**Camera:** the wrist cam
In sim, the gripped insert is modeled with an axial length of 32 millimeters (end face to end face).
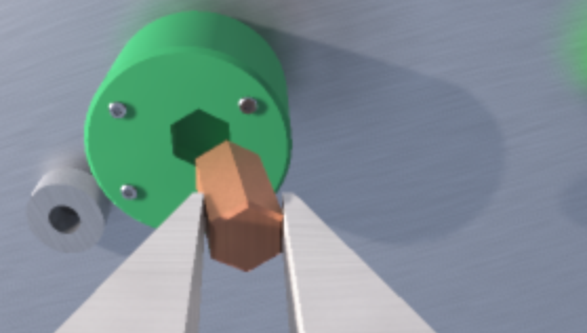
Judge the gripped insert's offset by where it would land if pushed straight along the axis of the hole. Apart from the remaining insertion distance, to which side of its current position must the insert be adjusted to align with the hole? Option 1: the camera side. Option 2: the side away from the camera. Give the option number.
2

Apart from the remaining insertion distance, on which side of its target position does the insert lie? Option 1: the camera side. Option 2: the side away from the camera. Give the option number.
1

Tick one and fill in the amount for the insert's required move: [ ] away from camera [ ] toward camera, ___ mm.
Away from camera, 2.0 mm

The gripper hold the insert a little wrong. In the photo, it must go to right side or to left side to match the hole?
Left side

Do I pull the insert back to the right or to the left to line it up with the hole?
left

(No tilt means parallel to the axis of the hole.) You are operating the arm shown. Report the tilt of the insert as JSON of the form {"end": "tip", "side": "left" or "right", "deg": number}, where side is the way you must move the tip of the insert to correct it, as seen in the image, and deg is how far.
{"end": "tip", "side": "right", "deg": 10}

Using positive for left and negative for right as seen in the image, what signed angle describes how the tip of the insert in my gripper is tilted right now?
10°

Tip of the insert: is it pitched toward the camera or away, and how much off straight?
Away, 3°
